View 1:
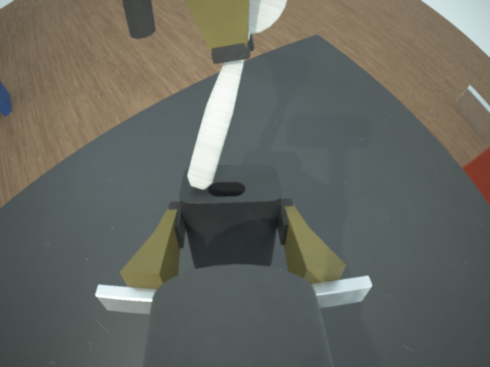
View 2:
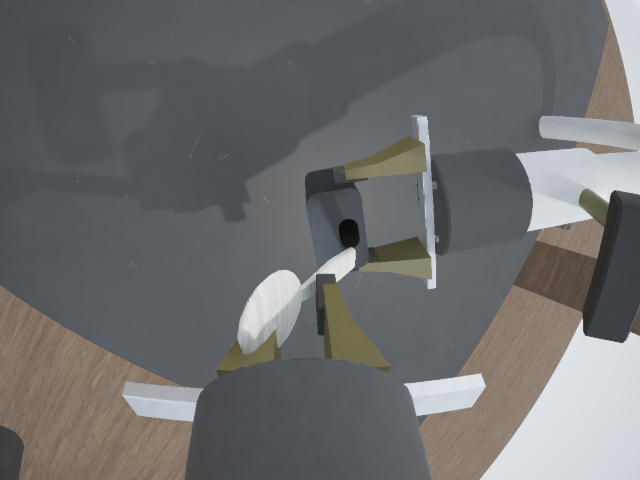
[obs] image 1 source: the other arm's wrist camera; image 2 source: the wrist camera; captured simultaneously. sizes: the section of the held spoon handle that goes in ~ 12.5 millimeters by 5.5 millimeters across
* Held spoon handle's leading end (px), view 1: (197, 186)
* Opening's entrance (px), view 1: (226, 189)
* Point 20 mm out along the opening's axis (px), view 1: (225, 153)
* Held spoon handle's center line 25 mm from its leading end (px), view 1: (211, 136)
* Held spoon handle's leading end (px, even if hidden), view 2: (352, 257)
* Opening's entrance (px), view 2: (349, 233)
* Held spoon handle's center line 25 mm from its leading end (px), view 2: (339, 266)
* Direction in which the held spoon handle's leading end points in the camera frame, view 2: [0.35, -0.15, 0.93]
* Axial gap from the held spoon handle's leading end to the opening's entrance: 2 mm
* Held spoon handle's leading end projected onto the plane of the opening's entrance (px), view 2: (352, 255)
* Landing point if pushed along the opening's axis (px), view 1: (198, 189)
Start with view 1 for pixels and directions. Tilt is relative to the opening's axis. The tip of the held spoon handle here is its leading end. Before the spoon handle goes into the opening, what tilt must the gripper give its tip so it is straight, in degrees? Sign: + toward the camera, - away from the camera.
-20°
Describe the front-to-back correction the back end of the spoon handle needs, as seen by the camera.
Leaning toward the camera
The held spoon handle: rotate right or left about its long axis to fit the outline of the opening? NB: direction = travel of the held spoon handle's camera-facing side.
Right
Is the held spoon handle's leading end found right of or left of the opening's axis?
Left
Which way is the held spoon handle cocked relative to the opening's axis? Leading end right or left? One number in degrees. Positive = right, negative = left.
-19
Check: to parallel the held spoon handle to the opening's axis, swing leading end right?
Yes
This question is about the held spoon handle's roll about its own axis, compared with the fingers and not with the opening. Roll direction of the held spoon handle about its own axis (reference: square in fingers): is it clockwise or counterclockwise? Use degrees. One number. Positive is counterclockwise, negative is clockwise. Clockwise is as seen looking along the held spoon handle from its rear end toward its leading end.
-3
